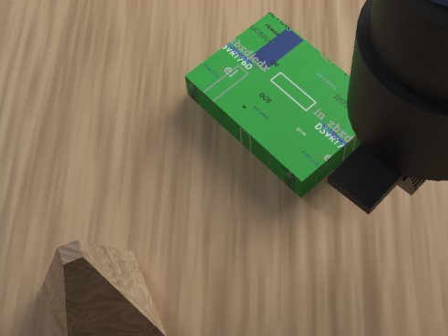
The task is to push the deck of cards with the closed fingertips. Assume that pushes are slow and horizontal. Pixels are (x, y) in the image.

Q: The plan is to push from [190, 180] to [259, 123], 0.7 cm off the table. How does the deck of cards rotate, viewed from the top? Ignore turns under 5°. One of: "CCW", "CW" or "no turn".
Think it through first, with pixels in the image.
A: In the image, it goes mostly right.
The center of mass is at [284, 100].
The push's line passes through the center of mass.
Pushing right, through the center of mass, slides it with almost no turn.
Answer: no turn
